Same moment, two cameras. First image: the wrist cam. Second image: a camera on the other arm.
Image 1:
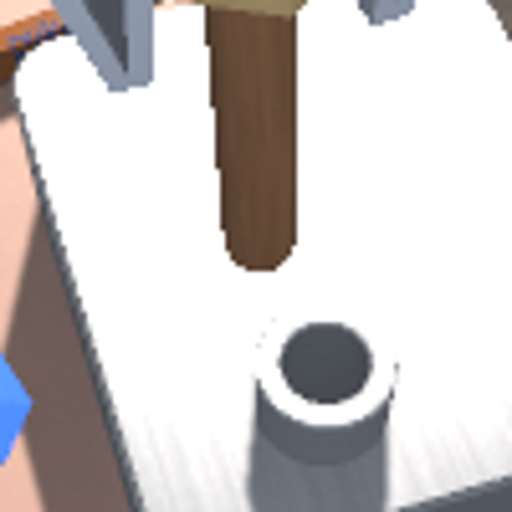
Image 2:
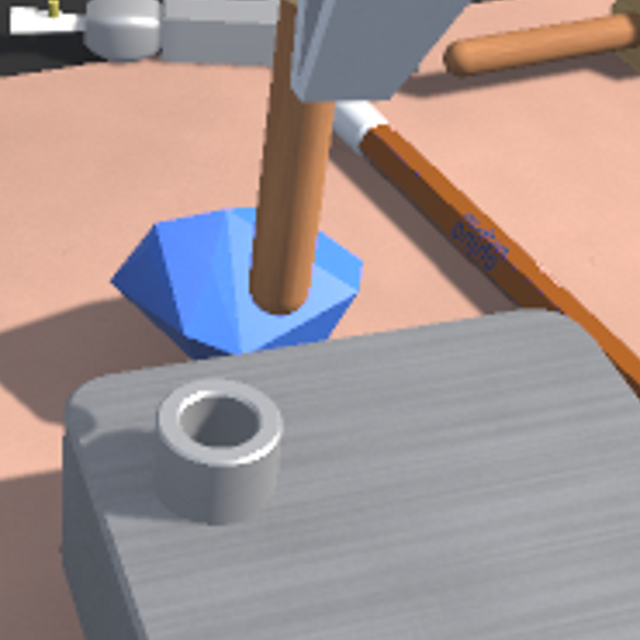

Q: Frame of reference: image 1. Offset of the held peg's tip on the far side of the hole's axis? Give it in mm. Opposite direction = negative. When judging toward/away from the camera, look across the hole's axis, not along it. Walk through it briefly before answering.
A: Image 1: tip at (260, 256), hole at (325, 362)
Image 2: tip at (276, 309), hole at (219, 418)
Let g be the gap along the axis, d the offset away from image 1's camera, and s the offset to the right in image 1
s ≈ -7.4 mm
In image 1 it looks 10.0 mm out along the axis: 0.45 g + 0.89 d + 0.05 s = 10.0
In image 2 it looks 13.5 mm out along the axis: 0.75 g - 0.02 d - 0.66 s = 13.5
Solving: g = 11.6 mm, d = 5.8 mm
Answer: +5.8
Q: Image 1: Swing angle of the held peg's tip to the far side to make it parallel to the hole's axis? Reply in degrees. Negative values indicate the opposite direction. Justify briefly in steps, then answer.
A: Tip at (260, 256)
30 mm back along its center line: (252, 61)
If it were straight, that would be at (262, 68)
The difference has a component of 6.3 px to the far side
At about 9.6 px/mm, that's 6.3 / 9.6 = 0.7 mm
Its rear end leans asin(0.7 / 30) = 1° that way, so its tip points to the near side
Answer: +1
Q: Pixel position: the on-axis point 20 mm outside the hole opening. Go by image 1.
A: (336, 266)
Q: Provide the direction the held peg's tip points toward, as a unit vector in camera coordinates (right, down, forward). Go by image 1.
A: [0.05, 0.48, 0.87]
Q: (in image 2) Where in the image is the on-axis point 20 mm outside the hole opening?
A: (229, 287)
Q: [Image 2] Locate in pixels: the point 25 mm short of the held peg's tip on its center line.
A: (298, 133)
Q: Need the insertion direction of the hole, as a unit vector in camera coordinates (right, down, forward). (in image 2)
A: [-0.07, 0.85, 0.53]
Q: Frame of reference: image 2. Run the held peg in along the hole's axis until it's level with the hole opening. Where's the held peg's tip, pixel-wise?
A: (269, 383)
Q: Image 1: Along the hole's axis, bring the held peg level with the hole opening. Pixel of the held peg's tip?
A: (259, 311)
